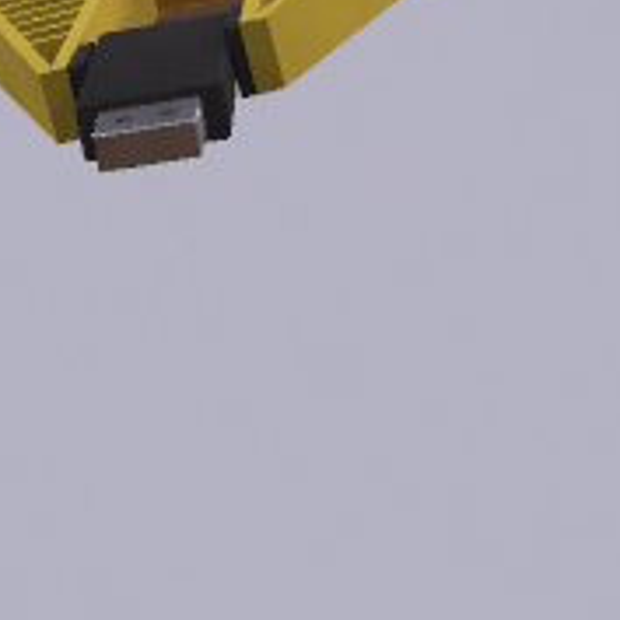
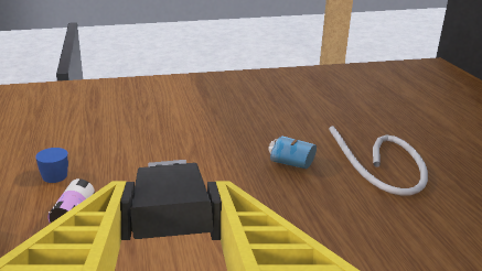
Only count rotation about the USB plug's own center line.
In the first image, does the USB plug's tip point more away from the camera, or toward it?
toward
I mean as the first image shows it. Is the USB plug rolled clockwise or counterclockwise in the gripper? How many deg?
5° clockwise
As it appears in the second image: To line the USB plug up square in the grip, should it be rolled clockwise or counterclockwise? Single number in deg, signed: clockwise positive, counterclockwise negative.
5
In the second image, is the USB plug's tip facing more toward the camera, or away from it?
away
